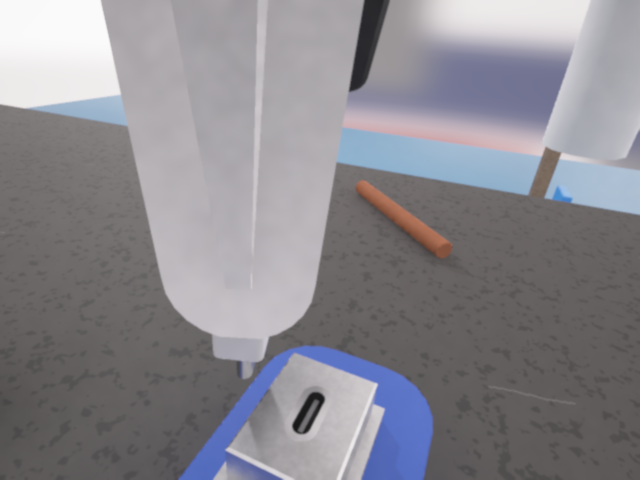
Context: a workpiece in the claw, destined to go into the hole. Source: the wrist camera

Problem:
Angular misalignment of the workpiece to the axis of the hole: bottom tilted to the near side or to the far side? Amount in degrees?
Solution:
0.0°
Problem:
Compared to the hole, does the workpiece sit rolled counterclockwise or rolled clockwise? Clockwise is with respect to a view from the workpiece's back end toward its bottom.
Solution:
counterclockwise
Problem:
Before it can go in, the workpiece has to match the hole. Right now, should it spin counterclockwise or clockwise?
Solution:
clockwise
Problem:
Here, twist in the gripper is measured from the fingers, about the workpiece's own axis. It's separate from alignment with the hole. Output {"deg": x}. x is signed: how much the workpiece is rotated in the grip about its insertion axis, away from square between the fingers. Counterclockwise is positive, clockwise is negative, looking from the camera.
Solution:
{"deg": -4.5}
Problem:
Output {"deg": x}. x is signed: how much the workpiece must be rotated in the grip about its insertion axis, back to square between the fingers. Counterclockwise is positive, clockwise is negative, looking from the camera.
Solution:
{"deg": 4.5}
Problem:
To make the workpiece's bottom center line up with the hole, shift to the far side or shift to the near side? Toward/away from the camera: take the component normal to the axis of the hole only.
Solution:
near side
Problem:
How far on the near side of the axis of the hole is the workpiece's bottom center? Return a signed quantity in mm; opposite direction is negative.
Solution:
-8
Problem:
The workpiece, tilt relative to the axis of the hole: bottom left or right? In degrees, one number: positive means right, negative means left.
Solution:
0.0
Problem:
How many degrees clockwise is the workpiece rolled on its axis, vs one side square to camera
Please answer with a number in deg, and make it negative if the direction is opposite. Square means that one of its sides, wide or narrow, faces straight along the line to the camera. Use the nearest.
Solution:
13.1
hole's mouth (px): (309,412)
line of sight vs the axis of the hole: 38.5°
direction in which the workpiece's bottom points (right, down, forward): [-0.07, 0.87, 0.50]
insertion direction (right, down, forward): [-0.07, 0.87, 0.50]
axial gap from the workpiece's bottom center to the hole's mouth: 3 mm
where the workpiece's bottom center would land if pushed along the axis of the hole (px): (248,372)
